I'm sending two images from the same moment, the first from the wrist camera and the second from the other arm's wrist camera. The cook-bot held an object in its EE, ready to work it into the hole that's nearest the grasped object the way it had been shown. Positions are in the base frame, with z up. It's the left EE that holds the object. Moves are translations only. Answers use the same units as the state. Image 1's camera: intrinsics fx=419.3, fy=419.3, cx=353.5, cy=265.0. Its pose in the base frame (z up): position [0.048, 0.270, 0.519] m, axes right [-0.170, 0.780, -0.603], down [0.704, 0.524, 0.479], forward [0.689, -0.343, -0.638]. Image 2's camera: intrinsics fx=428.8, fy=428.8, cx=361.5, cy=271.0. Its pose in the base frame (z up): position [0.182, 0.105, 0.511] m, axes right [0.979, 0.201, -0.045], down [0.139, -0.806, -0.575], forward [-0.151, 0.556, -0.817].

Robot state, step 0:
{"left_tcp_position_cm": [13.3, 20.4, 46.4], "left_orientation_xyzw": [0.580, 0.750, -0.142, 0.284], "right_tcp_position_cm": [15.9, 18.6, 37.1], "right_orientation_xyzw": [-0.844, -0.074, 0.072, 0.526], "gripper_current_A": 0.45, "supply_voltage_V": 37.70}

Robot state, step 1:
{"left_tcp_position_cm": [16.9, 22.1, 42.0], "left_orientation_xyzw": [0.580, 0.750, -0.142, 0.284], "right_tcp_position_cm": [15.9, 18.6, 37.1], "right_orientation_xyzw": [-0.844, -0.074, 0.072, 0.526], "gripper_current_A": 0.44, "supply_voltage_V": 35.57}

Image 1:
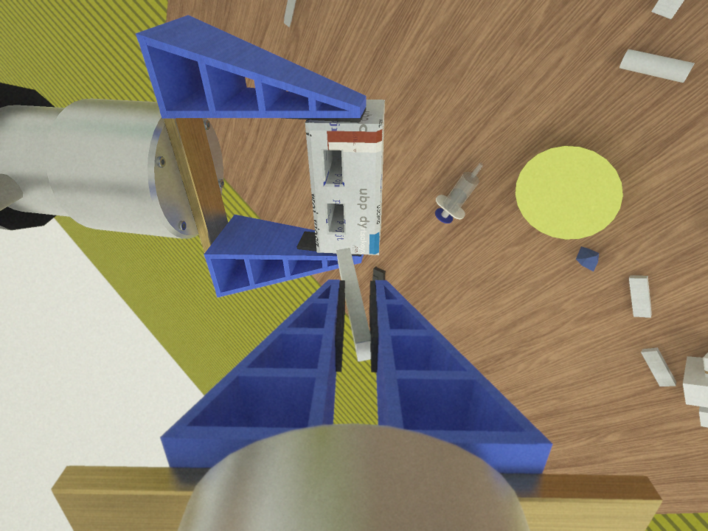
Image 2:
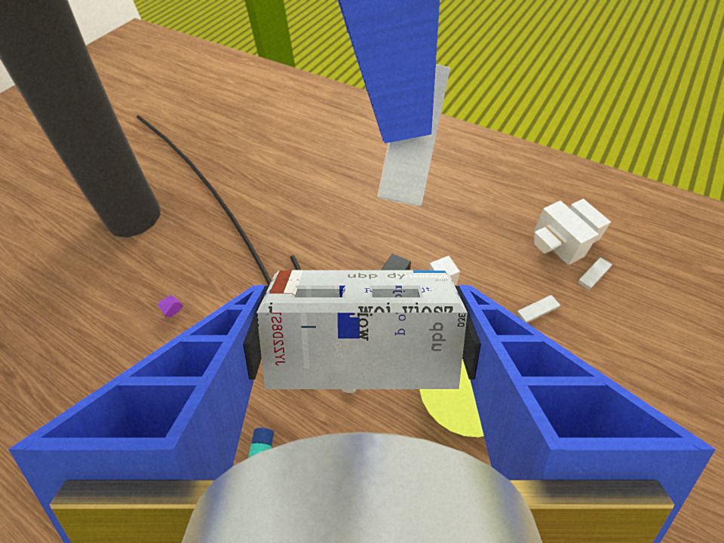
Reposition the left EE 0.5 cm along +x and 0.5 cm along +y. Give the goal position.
[17.4, 22.6, 42.0]
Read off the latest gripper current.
0.44 A
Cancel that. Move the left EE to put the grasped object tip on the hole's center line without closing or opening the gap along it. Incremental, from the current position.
[0.1, -0.6, 0.4]
